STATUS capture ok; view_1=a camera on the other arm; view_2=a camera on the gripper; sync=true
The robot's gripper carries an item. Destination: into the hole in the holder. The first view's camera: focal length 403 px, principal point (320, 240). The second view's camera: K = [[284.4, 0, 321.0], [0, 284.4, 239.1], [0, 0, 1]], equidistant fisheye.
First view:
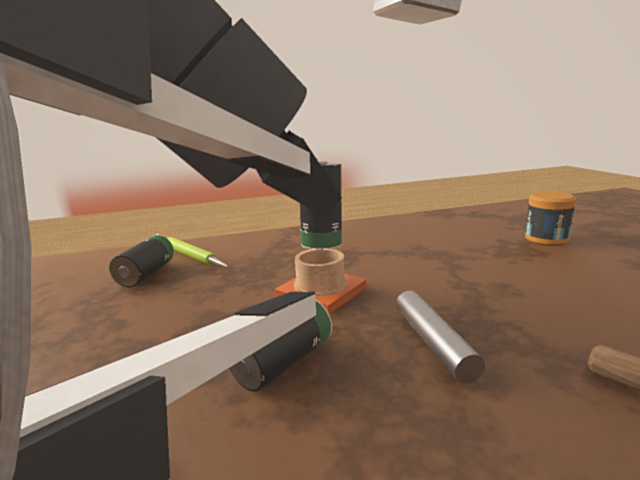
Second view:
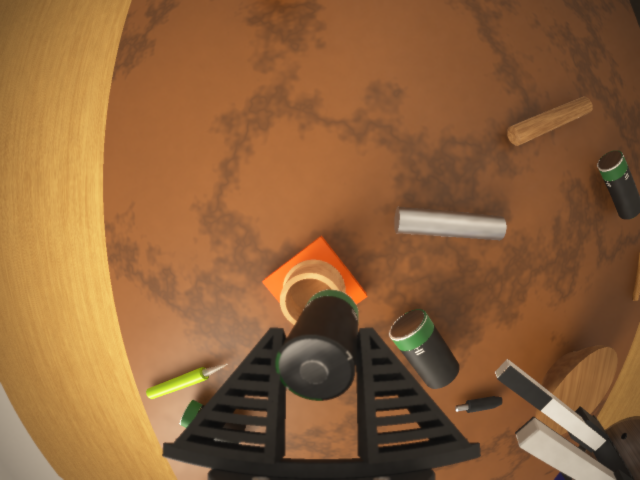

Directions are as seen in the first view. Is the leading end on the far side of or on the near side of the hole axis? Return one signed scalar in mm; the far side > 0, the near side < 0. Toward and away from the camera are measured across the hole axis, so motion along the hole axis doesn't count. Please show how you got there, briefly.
The first view: leading end at (321, 244), hole at (319, 256)
The second view: leading end at (331, 314), hole at (310, 302)
Let g be the gap along the axis, d the offset away from the first view's camera, and s the offset to the right in the first view
s ≈ 2.0 mm
In the first view it looks 7.6 mm out along the axis: 0.93 g + 0.36 d = 7.6
In the second view it looks 11.3 mm across the axis (right is positive): -1.0 d - 0.02 s = 11.3
Solving: g = 12.6 mm, d = -11.3 mm
=> -11.3
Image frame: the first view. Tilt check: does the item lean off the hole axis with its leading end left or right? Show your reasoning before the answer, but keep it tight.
Leading end at (321, 244)
50 mm back along its center line: (319, 164)
If it were straight, that would be at (316, 164)
The difference has a component of 3.1 px right
At about 1.67 px/mm, that's 3.1 / 1.67 = 1.9 mm
Its tail end leans asin(1.9 / 50) = 2° that way, so its leading end points left
=> left
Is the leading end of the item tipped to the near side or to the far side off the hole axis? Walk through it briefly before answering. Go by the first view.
If it were straight, the item would be seen about 71° from end-on
It's seen about 76° from end-on
Its tail end leans 76 - 71 = 5° to the far side, so its leading end points to the near side
=> near side
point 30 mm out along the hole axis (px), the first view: (316, 213)
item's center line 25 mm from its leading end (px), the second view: (324, 337)
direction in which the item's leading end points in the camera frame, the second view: [0.14, -0.12, 0.98]
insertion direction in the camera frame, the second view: [0.07, -0.17, 0.98]
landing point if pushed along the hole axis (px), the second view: (332, 304)
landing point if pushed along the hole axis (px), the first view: (322, 262)
